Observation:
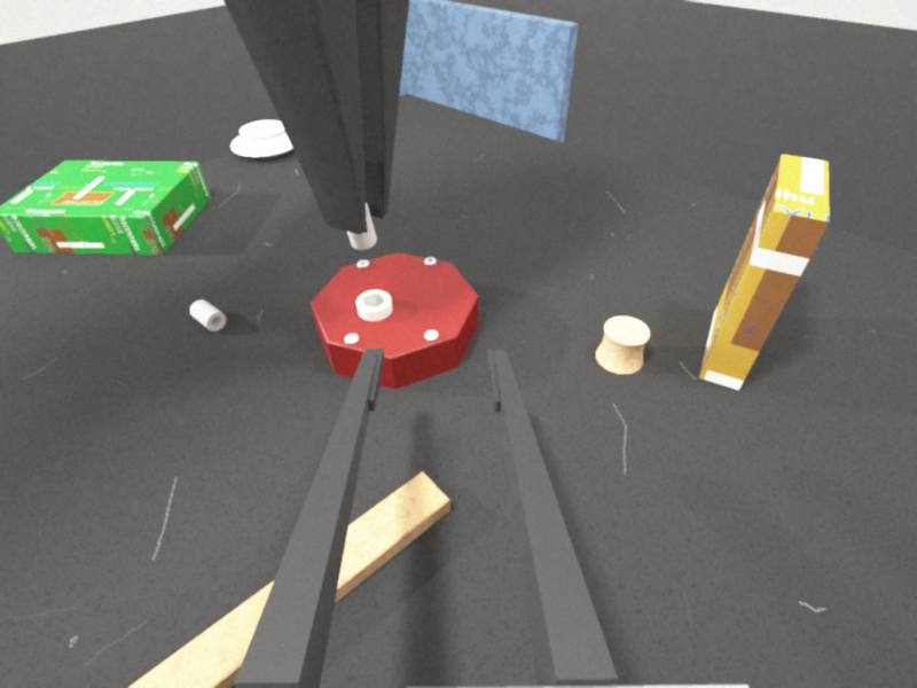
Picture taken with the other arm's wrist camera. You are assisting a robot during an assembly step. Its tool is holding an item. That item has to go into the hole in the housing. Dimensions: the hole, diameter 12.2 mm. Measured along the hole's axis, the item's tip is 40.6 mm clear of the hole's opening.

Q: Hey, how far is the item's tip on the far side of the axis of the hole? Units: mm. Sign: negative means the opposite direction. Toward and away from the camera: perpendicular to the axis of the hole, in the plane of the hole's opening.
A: -8.8
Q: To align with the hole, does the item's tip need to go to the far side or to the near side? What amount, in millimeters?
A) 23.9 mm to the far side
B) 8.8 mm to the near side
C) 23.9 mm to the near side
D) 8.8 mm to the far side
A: D
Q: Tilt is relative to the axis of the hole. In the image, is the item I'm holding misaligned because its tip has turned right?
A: Yes
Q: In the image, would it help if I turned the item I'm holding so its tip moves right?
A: No
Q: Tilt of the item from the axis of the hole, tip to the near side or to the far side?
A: far side
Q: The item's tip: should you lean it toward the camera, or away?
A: toward
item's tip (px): (363, 240)
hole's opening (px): (373, 300)
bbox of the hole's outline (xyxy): [361, 292, 385, 307]
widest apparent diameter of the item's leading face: 26 px
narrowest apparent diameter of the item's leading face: 17 px
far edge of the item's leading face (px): (362, 232)
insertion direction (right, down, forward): [0.01, 0.73, 0.69]
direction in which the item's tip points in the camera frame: [0.09, 0.60, 0.80]
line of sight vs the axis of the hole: 52°
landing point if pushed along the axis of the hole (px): (375, 310)
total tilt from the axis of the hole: 11°
